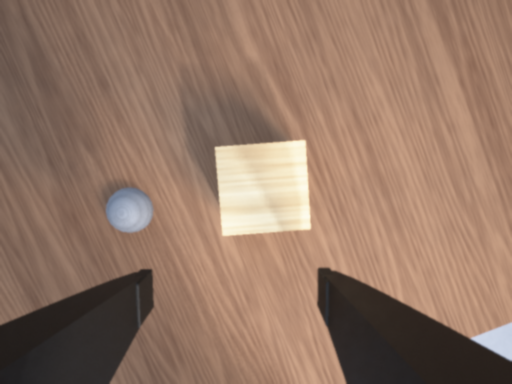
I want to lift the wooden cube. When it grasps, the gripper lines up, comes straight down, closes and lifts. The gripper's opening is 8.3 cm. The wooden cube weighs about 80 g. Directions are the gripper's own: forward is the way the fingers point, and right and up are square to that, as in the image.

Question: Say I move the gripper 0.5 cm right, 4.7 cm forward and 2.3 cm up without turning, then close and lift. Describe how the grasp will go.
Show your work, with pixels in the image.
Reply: Open fingertips: [181, 225] and [311, 224]
Their height above the table: 3.0 cm
Way in: clear.
The fingers overlap it by 2.1 cm from their tips.
Width at the pads: 5.1 cm
Once gripped, the pads press on it head-on.
Weight: about 80 g
Center of mass: [262, 185], 2.3 cm horizontally from the middle of where it's gripped
The pads can hold that.
Answer: It's held firmly, and lifts cleanly.

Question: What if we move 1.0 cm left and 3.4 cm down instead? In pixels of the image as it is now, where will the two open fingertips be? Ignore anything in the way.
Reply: [136, 352] and [297, 351]

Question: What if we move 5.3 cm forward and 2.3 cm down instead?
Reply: [179, 290] and [301, 289]

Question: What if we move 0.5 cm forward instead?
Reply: [156, 284] and [315, 283]

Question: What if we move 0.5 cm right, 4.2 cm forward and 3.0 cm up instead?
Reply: [181, 215] and [313, 215]

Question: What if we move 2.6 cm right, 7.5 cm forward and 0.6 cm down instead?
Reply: [221, 256] and [333, 255]

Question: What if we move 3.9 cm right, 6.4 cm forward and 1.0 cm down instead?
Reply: [238, 265] and [355, 264]

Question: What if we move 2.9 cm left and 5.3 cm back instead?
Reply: [21, 348] and [261, 346]
